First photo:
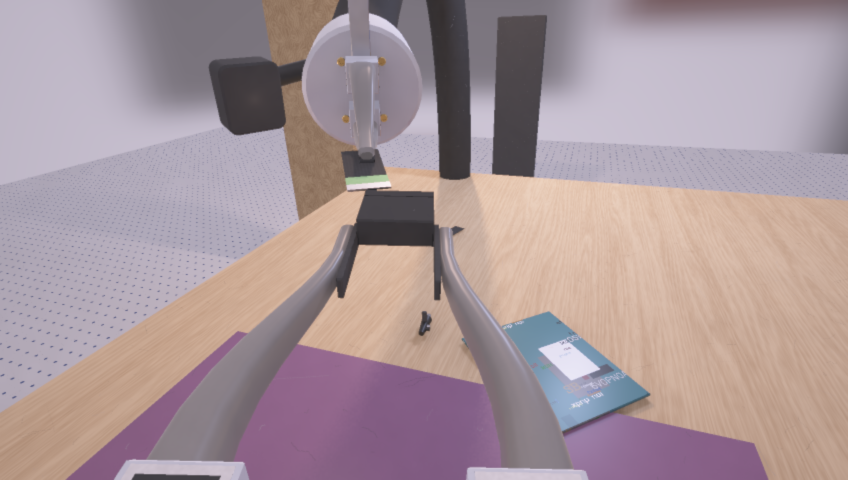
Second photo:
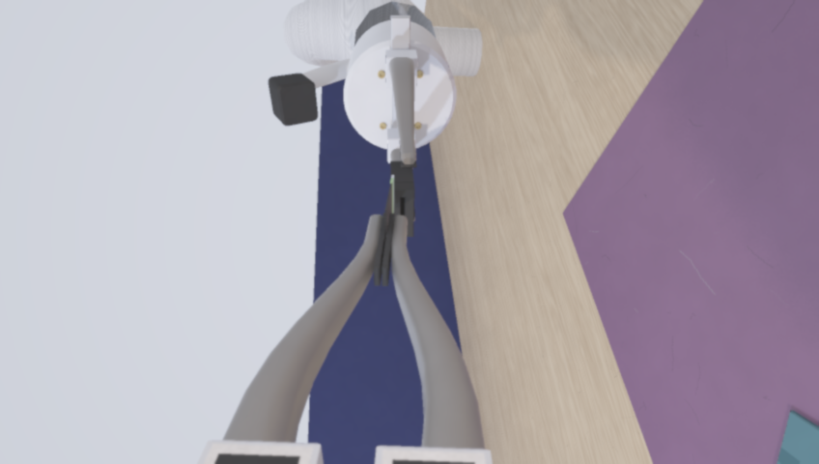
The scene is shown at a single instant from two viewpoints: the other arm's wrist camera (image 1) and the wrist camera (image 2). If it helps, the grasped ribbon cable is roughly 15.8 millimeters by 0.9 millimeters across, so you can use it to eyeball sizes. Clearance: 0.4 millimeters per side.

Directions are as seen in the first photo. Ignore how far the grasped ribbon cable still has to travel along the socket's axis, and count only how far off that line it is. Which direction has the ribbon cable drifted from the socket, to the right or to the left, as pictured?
It has drifted to the left.

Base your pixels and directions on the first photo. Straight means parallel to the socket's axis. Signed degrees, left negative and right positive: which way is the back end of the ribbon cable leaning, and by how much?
-14°

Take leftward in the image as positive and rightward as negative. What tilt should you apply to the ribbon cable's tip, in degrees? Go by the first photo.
14°

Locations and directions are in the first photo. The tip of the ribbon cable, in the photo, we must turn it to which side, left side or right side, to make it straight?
left

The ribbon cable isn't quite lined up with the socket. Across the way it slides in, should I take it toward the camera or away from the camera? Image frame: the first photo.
away

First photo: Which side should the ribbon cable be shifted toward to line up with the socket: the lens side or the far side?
the far side

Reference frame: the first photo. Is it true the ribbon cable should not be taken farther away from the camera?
No
